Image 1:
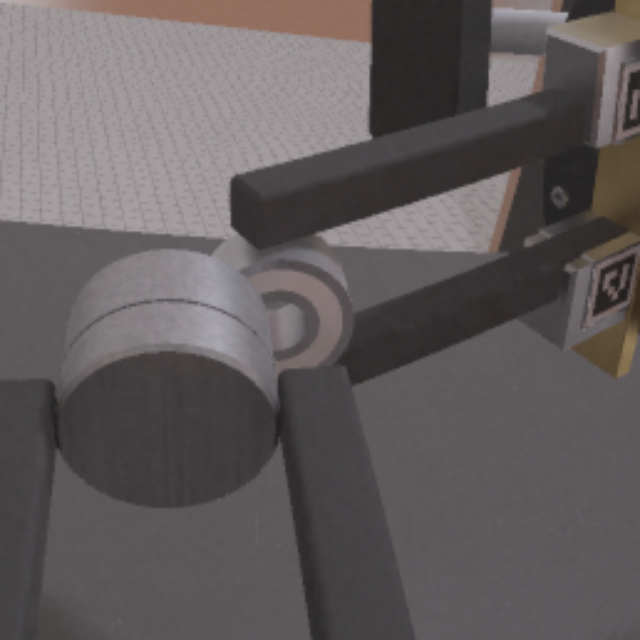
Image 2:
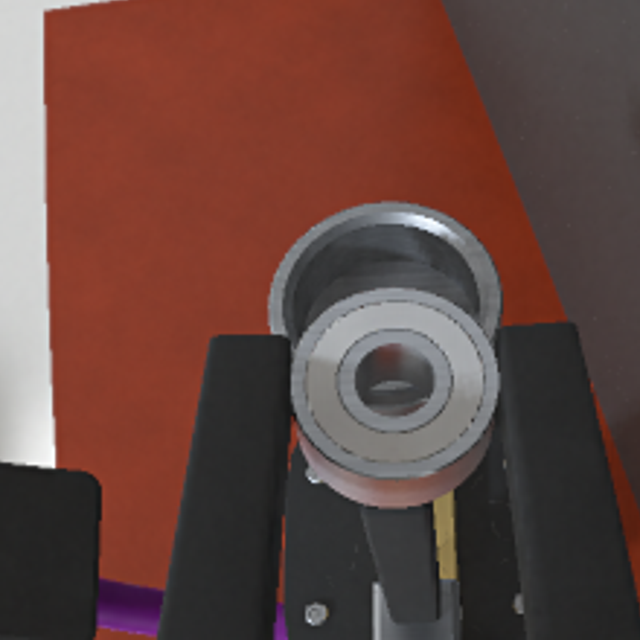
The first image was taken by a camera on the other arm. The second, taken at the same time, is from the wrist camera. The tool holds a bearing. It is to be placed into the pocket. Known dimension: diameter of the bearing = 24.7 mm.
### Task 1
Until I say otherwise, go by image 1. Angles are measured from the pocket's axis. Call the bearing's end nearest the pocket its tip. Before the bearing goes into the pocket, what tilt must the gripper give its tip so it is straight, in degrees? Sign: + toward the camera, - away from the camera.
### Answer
-3°

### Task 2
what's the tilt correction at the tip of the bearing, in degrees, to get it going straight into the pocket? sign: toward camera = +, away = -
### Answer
-3°
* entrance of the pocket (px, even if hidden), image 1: (168, 332)
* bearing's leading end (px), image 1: (277, 326)
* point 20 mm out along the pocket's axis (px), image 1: (169, 263)
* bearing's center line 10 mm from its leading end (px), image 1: (272, 293)
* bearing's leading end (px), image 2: (394, 415)
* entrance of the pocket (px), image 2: (384, 300)
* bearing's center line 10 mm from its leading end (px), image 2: (394, 386)
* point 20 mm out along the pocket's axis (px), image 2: (373, 227)
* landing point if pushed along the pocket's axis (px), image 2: (395, 419)
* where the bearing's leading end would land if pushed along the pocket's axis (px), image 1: (278, 333)

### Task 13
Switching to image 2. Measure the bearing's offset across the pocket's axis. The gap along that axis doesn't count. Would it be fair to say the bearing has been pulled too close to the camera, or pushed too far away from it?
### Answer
pulled

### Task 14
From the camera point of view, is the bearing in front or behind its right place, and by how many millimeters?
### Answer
In front, 17.3 mm
